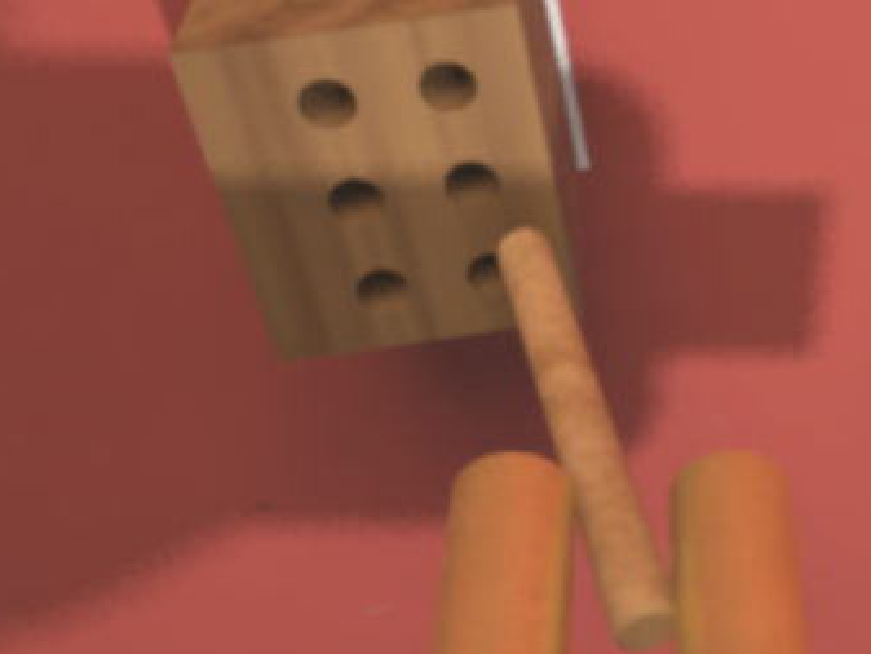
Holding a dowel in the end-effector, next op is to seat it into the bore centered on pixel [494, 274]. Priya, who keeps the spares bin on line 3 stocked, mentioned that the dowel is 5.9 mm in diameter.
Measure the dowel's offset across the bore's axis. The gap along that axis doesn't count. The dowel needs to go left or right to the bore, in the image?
Left

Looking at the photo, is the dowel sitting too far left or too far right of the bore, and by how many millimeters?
Too far right, 3.1 mm

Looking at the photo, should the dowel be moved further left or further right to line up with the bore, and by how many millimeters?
Further left, 3.1 mm

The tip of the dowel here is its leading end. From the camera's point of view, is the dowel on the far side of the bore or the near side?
The near side

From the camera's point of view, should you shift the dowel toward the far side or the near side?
The far side

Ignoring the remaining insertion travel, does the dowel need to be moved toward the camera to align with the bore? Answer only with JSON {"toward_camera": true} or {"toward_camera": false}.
{"toward_camera": false}

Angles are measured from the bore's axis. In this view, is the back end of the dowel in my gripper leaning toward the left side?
No

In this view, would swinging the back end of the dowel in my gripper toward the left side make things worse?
No
